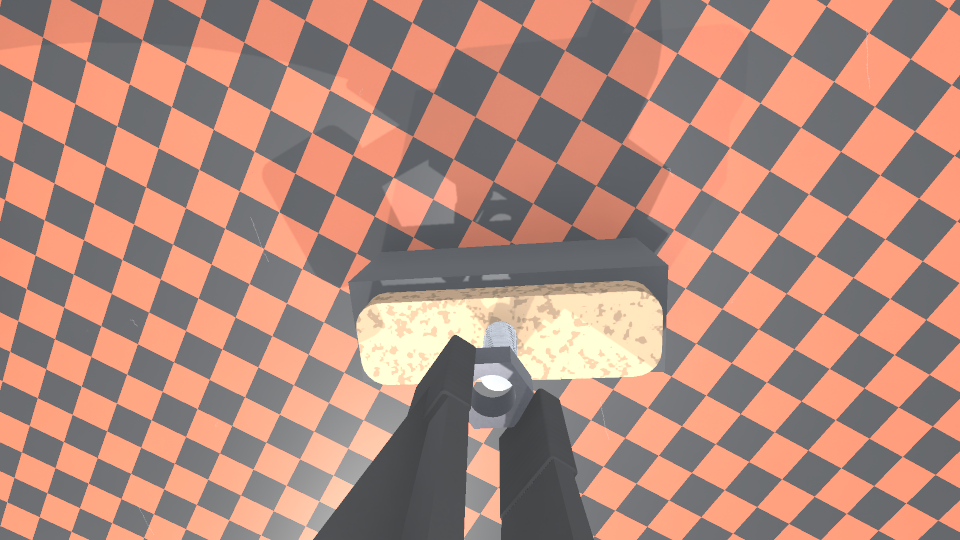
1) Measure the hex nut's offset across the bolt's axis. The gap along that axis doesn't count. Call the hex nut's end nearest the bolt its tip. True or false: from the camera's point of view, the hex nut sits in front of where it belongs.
True
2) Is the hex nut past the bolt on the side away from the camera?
No
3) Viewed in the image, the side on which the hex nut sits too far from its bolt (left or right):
Left
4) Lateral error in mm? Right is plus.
-2 mm
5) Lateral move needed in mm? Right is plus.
2 mm
